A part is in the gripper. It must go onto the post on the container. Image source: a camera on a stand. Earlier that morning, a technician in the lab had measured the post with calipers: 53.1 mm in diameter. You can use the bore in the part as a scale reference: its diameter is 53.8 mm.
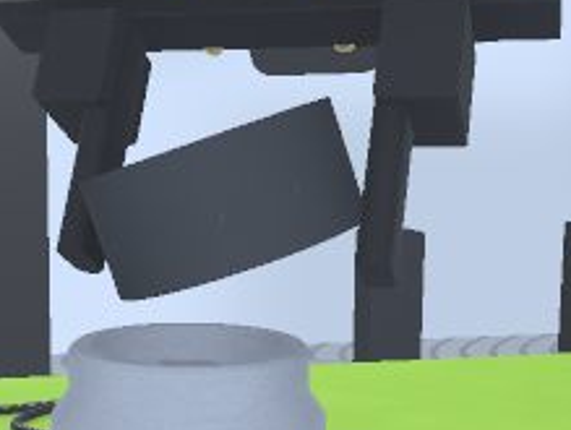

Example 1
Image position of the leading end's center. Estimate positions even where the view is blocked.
[242, 257]

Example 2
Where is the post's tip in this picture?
[188, 342]

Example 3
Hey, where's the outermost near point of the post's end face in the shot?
[185, 367]

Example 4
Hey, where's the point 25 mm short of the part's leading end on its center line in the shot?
[206, 150]

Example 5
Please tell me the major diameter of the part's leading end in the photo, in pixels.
261 px

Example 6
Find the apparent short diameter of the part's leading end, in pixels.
26 px

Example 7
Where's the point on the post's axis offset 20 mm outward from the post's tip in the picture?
[188, 252]

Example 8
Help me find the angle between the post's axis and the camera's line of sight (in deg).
78.9°

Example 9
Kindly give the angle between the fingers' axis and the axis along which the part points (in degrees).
36.8°

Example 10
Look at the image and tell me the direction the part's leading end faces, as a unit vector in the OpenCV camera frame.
[0.33, 0.94, 0.11]

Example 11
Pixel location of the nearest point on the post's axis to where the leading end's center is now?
[188, 260]

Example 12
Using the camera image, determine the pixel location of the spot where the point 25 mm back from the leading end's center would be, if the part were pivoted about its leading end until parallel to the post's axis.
[244, 144]

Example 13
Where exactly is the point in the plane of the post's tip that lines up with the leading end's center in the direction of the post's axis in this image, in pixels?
[242, 338]

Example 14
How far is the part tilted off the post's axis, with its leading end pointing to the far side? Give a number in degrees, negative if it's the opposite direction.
-1.3

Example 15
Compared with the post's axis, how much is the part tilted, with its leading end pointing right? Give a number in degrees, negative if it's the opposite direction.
19.0

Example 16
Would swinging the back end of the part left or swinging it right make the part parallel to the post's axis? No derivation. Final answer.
right

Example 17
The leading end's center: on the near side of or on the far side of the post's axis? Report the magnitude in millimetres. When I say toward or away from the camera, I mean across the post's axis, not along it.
Unclear from this view: somewhere between 5.0 mm to the near side and 8.0 mm to the far side. I'd look again from closer, or from another side.

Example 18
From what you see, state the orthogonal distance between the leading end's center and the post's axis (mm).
13.2 mm
